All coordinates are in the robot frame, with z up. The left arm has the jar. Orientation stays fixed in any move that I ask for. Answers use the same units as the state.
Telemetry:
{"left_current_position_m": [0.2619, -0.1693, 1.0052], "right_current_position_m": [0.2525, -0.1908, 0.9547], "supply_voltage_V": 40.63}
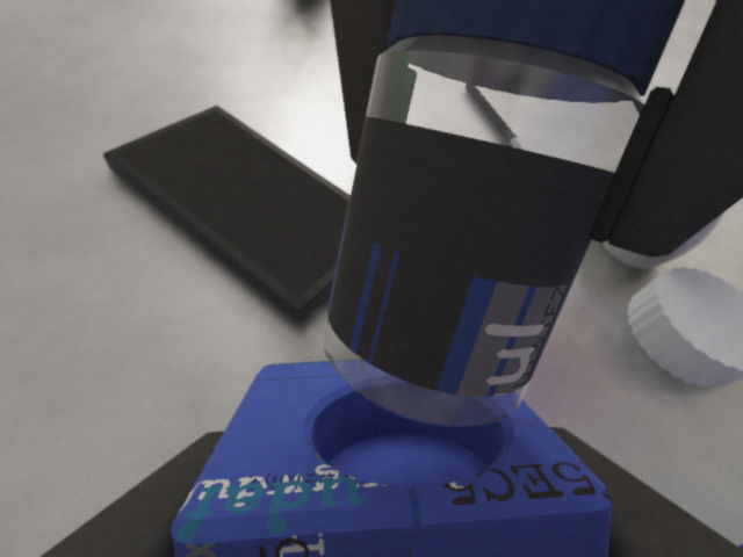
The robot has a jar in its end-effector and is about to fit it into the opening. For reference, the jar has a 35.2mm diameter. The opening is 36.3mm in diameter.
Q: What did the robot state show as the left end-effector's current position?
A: [0.2619, -0.1693, 1.0052]
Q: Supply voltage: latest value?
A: 40.63 V
